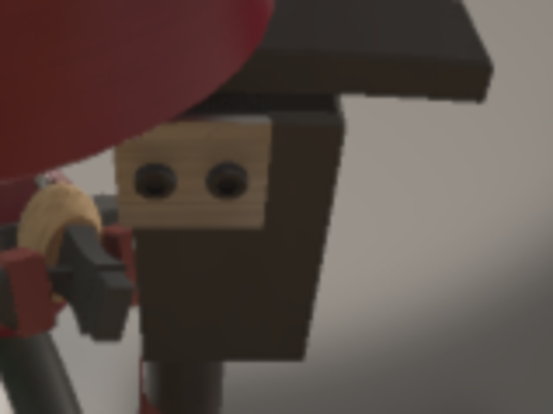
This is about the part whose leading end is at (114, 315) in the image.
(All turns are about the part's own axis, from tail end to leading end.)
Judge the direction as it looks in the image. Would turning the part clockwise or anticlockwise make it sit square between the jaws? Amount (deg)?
anticlockwise, 16.3°

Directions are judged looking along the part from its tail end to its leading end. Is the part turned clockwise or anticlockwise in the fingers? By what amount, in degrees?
anticlockwise, 16.3°

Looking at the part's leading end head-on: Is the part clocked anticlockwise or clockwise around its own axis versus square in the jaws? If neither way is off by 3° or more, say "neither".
clockwise

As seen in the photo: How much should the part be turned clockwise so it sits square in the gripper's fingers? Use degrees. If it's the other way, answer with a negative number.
-16.3
